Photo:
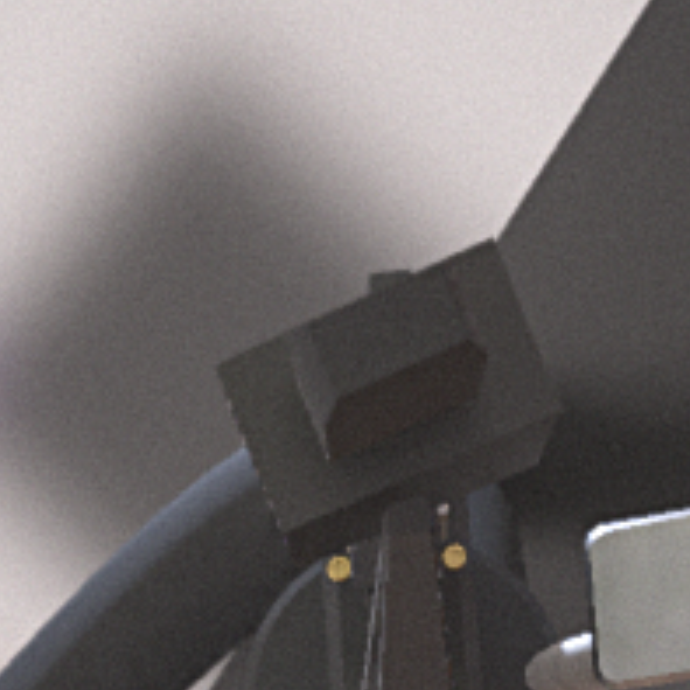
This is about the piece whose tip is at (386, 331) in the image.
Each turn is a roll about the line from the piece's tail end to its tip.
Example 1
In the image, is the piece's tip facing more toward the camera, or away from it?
Toward
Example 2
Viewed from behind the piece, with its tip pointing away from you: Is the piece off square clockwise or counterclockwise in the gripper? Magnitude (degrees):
Clockwise, 18°
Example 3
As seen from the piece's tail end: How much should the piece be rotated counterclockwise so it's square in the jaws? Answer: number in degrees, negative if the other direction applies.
18
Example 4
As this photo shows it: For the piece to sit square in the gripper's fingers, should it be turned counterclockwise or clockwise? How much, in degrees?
Clockwise, 18°
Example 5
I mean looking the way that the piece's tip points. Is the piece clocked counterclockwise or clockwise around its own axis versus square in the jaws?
Clockwise
